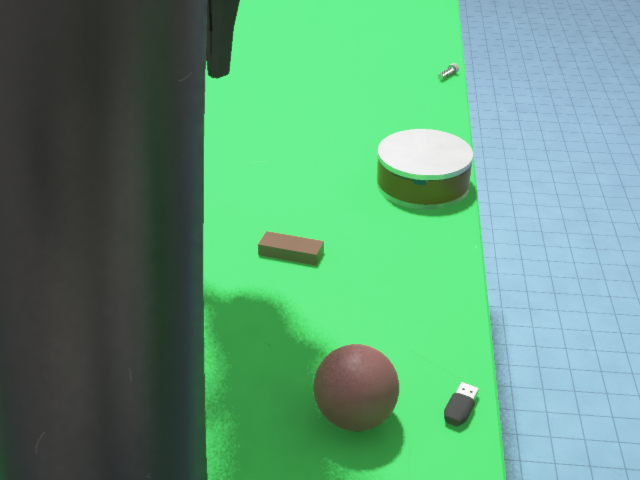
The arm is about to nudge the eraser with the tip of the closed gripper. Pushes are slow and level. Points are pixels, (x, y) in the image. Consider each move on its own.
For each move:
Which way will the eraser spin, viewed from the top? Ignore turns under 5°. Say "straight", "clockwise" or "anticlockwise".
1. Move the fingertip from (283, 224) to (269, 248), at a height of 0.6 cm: anticlockwise
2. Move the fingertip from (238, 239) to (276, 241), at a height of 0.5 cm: clockwise
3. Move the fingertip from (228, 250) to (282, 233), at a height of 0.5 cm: clockwise
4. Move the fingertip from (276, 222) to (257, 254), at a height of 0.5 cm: anticlockwise
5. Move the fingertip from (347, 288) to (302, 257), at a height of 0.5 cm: anticlockwise
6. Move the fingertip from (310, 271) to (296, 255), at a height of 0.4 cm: anticlockwise
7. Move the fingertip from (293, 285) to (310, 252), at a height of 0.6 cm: anticlockwise
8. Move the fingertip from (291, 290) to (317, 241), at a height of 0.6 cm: anticlockwise
